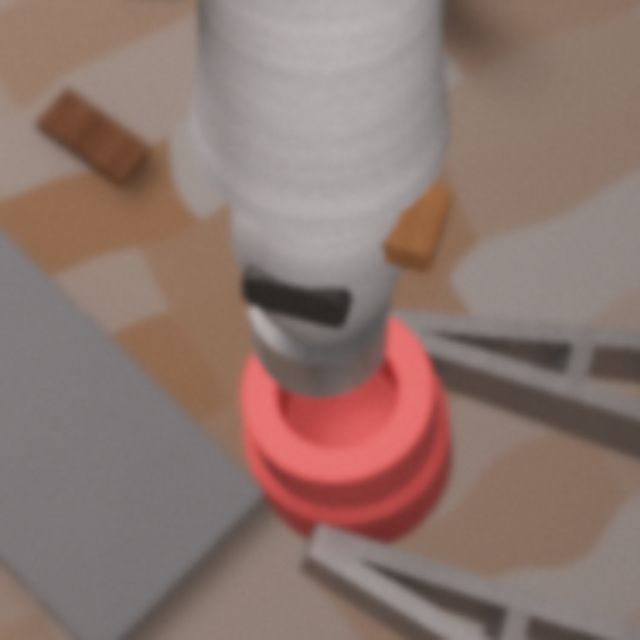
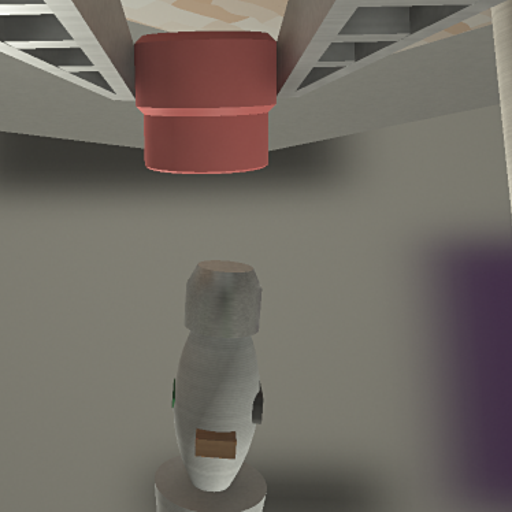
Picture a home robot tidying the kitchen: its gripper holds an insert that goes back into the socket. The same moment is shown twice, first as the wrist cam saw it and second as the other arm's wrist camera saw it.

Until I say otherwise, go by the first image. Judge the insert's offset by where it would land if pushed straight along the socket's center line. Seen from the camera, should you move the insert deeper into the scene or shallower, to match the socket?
Deeper
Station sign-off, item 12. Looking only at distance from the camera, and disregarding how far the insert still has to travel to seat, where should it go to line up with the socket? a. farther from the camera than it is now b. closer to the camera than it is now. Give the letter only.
a
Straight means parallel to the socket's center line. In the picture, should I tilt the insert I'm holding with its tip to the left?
No
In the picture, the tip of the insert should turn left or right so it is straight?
right
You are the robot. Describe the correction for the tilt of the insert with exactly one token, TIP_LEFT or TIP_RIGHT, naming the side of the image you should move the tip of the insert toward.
TIP_RIGHT
